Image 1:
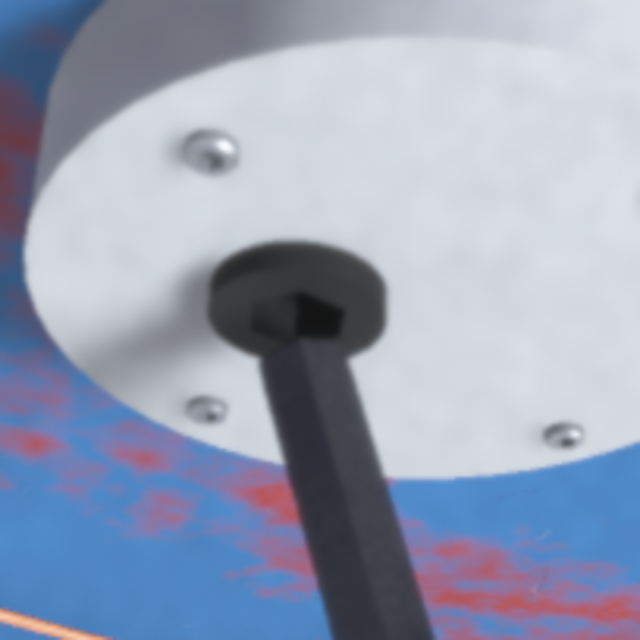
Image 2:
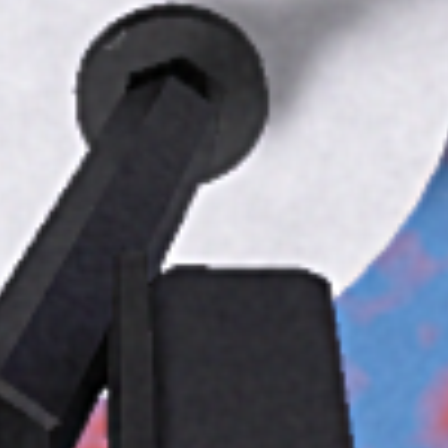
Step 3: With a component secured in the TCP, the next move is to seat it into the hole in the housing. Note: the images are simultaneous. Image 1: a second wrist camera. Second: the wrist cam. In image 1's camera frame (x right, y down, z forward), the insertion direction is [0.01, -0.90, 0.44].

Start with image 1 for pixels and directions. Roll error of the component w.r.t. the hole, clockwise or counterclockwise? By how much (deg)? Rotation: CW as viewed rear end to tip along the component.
8° counterclockwise

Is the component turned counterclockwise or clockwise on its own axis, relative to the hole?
counterclockwise

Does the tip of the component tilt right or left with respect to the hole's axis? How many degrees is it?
17° left
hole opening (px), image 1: [297, 319]
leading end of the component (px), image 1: [300, 359]
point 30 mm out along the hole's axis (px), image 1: [283, 600]
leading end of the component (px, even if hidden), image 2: [169, 122]
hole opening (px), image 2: [172, 105]
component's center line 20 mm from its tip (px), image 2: [113, 226]
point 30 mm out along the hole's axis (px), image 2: [195, 281]
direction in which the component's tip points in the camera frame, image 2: [0.31, -0.36, 0.88]
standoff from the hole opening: 4.3 mm
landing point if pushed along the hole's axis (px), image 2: [167, 101]
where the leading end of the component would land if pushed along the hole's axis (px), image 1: [302, 322]
